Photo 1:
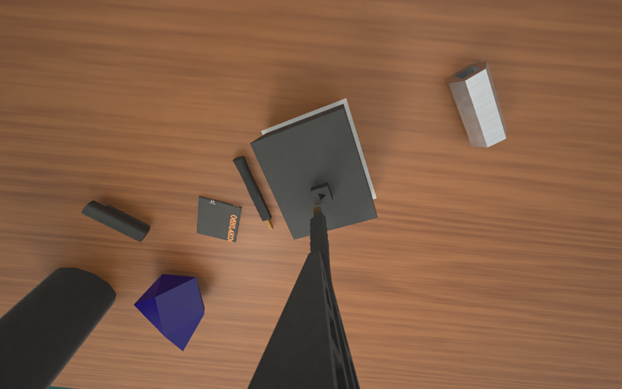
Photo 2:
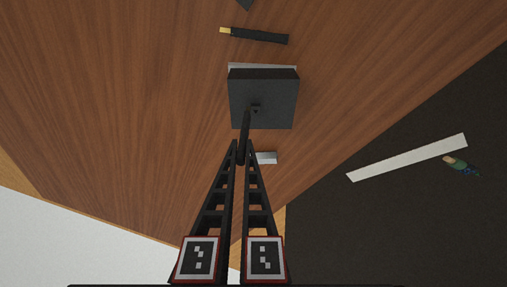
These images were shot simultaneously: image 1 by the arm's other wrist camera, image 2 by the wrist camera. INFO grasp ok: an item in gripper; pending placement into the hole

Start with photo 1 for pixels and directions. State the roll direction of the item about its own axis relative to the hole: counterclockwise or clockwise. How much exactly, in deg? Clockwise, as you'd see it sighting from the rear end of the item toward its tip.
Unclear from this view: somewhere between 10 deg clockwise and 24 deg counterclockwise. A closer look or another angle would help.

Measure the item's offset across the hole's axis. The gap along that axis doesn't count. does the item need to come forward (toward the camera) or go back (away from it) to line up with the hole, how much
forward, 9 mm
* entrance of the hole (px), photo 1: (321, 196)
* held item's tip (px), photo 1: (317, 208)
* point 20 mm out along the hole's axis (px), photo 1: (318, 211)
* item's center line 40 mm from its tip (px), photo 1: (319, 249)
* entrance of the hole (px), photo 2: (255, 111)
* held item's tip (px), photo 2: (248, 107)
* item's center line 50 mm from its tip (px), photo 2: (243, 141)
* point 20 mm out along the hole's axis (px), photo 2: (255, 121)
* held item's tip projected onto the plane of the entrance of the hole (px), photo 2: (248, 107)
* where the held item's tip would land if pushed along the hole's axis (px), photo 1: (317, 208)

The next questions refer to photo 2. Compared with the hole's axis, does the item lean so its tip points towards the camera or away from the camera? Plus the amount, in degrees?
towards, 6 deg

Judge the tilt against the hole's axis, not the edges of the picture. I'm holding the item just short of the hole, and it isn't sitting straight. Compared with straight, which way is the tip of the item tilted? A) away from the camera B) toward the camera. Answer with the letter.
B
